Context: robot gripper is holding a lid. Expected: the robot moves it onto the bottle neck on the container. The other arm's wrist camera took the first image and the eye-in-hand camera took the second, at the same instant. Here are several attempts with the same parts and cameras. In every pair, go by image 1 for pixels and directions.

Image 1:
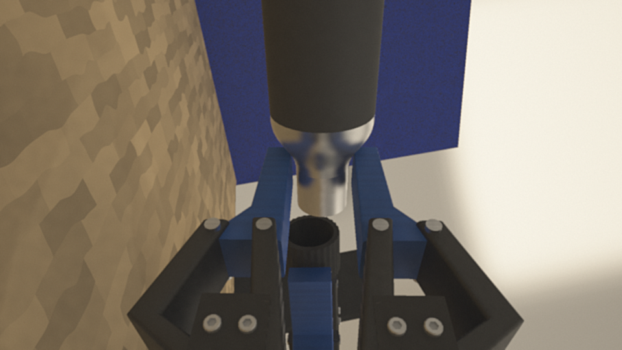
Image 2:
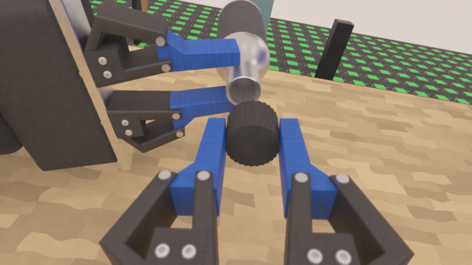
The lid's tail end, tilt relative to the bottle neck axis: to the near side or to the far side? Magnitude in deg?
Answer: near side, 3°
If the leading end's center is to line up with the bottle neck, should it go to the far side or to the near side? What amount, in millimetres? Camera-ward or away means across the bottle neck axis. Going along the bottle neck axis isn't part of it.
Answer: near side, 4.4 mm
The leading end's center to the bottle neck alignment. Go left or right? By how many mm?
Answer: right, 5.3 mm
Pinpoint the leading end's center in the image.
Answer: [310, 231]
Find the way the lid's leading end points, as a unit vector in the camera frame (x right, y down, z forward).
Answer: [-0.05, -0.87, -0.49]
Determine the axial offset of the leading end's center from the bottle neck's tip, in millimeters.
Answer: 19.9 mm

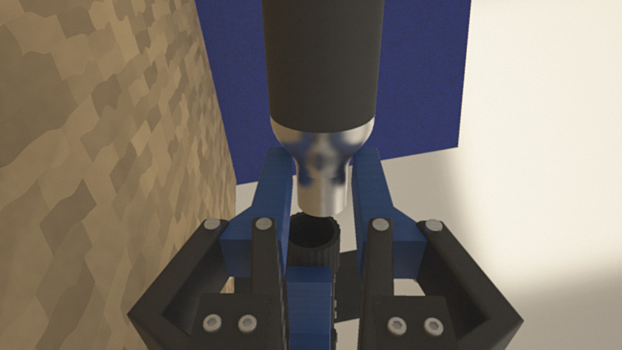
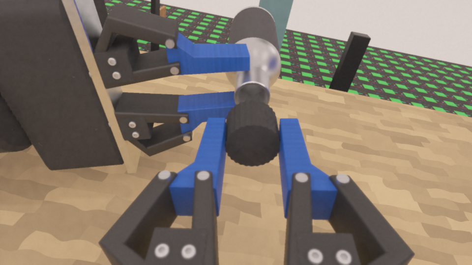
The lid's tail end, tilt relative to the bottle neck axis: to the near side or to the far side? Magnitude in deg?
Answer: far side, 3°
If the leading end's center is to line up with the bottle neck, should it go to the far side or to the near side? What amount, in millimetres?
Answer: far side, 0.2 mm
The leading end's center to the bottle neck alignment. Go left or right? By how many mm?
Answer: right, 5.2 mm
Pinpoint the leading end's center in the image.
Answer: [310, 230]
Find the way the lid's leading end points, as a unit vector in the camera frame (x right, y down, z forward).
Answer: [-0.02, -0.82, -0.57]
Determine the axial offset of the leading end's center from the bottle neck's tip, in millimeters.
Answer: 15.1 mm

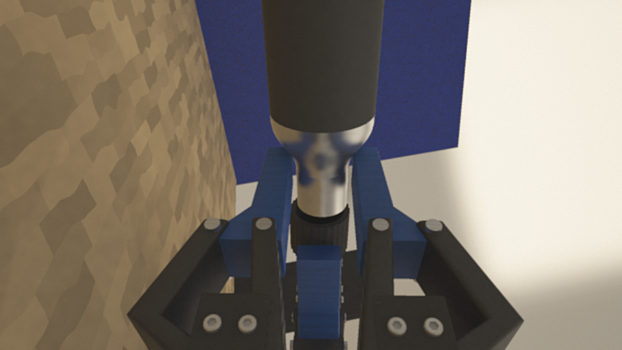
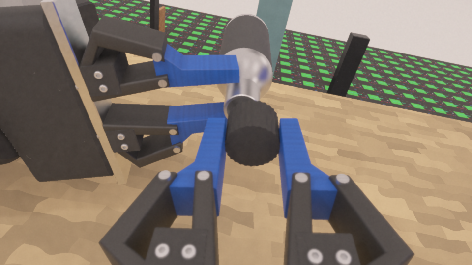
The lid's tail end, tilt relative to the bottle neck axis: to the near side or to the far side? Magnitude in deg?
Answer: 0°
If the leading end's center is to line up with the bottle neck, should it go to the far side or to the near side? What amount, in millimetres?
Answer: near side, 6.2 mm
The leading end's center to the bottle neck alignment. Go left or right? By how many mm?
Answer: right, 1.0 mm
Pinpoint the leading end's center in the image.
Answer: [319, 208]
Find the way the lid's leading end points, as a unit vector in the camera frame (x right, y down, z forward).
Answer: [0.00, -0.85, -0.53]
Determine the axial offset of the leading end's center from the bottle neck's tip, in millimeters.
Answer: 8.1 mm
